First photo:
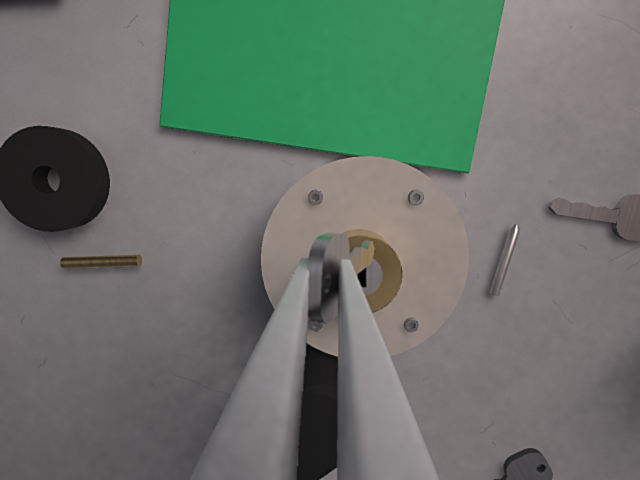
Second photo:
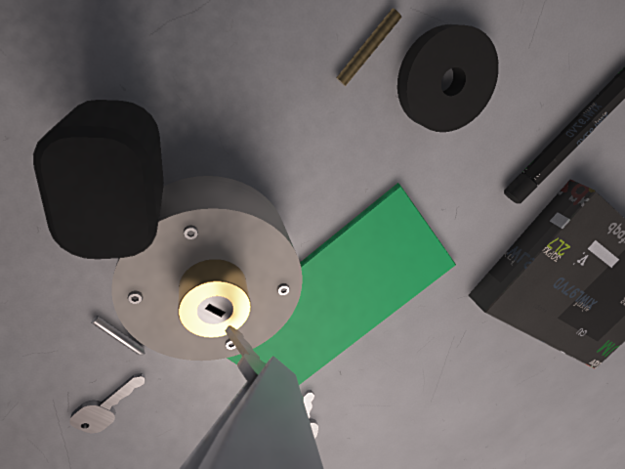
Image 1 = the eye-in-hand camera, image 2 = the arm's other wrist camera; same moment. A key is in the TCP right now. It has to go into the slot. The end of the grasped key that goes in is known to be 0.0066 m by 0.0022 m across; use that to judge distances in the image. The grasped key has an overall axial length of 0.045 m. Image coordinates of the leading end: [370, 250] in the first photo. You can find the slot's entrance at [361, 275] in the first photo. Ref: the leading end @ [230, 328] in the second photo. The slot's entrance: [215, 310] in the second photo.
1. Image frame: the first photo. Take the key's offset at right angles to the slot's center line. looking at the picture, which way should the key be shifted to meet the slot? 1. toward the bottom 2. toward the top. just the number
1
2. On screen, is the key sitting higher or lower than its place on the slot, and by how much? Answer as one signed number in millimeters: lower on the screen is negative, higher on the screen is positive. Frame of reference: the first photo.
+8 mm
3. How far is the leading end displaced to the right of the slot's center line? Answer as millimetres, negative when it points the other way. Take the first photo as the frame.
2
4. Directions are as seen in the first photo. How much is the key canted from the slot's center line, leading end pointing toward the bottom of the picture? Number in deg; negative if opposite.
0.9
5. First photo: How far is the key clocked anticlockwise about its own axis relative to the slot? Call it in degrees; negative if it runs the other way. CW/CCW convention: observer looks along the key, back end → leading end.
-2.2
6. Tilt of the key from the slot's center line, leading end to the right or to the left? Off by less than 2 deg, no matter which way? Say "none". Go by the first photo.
Right
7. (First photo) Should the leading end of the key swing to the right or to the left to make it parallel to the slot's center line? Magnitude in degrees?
19.9 deg left
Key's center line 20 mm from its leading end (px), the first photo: [350, 262]
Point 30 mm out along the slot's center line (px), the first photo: [371, 307]
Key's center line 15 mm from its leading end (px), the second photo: [244, 347]
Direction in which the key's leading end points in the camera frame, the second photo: [-0.48, -0.21, 0.85]
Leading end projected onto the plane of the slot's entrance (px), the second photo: [230, 324]
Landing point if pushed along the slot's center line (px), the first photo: [369, 248]
